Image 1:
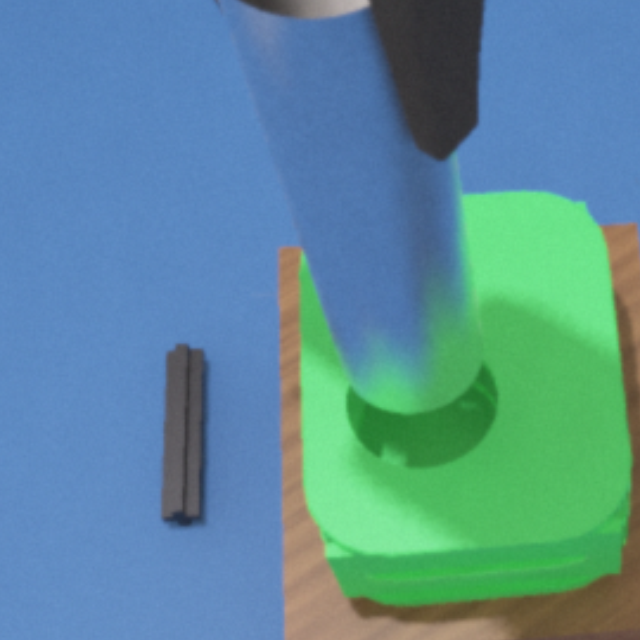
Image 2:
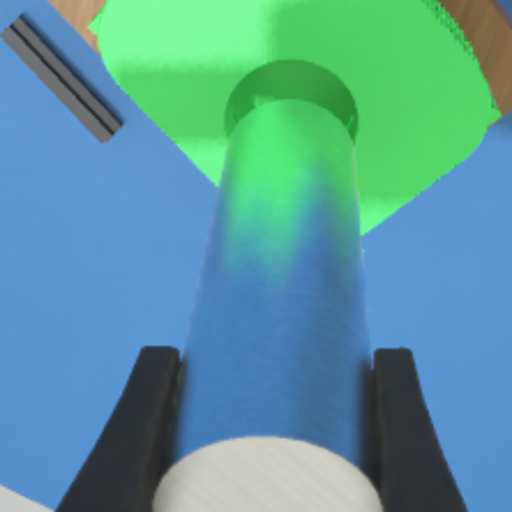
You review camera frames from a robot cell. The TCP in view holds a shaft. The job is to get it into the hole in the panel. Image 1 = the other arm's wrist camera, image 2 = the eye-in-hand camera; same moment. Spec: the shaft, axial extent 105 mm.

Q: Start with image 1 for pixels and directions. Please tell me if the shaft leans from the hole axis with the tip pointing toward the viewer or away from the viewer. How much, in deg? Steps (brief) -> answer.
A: If it were straight, the shaft would be seen about 31° from end-on
It's seen about 31° from end-on
Its back end leans 31 - 31 = 0°
=> 0°
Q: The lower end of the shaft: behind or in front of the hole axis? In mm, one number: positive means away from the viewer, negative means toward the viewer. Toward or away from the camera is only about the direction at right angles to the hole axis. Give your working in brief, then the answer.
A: Image 1: tip at (412,349), hole at (422,399)
Image 2: tip at (290,160), hole at (291,123)
Let g be the gap along the axis, d the offset away from image 1's camera, and s the offset to the right in image 1
s ≈ 0.4 mm
In image 1 it looks 9.8 mm out along the axis: 0.48 g + 0.88 d = 9.8
In image 2 it looks 7.9 mm out along the axis: 0.38 g - 0.54 d - 0.75 s = 7.9
Solving: g = 21.1 mm, d = -0.4 mm
=> -0.4
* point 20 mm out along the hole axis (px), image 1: (410,351)
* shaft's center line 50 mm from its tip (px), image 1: (375,194)
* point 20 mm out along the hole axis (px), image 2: (288,158)
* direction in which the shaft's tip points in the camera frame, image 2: [0.00, -0.38, 0.93]
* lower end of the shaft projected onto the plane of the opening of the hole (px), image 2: (293,122)
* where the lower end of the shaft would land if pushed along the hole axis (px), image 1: (424,400)
